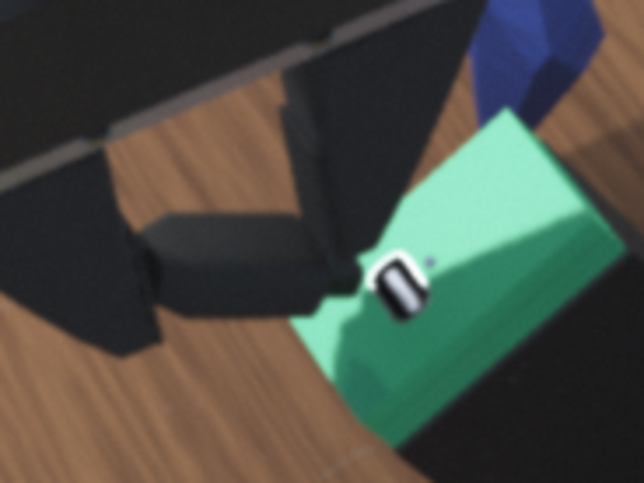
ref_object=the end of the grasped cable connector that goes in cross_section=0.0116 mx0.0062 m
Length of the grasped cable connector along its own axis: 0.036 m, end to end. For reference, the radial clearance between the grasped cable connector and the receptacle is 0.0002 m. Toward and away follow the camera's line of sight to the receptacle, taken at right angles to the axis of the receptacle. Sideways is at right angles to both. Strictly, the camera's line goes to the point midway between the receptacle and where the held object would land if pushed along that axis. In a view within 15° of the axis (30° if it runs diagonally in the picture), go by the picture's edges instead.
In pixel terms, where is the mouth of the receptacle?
[399, 288]
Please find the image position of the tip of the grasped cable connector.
[345, 264]
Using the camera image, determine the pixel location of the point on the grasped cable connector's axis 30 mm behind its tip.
[177, 266]
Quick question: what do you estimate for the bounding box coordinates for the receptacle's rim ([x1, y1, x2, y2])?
[371, 256, 428, 320]
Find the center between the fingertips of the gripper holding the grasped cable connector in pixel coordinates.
[233, 281]
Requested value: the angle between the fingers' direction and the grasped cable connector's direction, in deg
60°
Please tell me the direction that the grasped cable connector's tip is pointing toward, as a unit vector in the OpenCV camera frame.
[0.90, -0.04, 0.42]
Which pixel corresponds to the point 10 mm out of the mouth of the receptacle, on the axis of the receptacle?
[366, 259]
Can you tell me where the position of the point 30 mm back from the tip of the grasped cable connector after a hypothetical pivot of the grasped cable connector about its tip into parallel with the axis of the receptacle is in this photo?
[239, 175]
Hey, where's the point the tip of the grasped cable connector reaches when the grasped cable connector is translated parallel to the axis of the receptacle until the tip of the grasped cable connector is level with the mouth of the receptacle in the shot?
[371, 286]
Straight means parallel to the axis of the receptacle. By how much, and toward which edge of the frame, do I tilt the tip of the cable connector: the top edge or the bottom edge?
33° toward the bottom edge
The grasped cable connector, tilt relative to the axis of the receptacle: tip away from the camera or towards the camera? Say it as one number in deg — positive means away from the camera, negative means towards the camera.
-6
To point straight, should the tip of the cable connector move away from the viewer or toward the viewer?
away
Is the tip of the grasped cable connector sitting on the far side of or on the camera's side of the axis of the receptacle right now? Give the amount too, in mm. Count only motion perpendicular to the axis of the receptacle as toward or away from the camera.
Far side, 5 mm
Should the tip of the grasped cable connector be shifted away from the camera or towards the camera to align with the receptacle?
Towards
